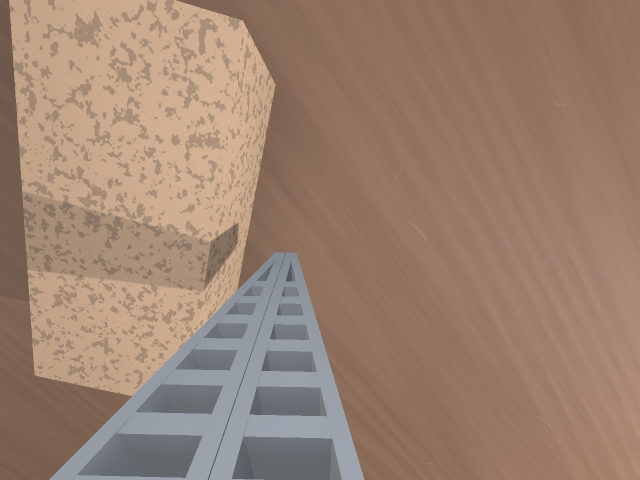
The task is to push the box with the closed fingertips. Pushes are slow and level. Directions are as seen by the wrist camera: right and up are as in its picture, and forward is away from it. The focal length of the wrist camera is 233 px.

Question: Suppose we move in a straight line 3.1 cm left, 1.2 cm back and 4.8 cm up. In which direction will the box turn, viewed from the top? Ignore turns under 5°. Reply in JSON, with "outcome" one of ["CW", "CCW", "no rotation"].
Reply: {"outcome": "CCW"}

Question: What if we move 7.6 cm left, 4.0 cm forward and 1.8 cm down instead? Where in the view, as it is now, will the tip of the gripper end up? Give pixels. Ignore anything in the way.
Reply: [172, 288]

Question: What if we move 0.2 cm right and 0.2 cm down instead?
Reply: [292, 269]

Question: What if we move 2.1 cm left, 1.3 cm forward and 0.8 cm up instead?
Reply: [248, 246]

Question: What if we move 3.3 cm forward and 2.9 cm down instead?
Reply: [294, 309]

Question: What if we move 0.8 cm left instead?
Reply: [268, 265]
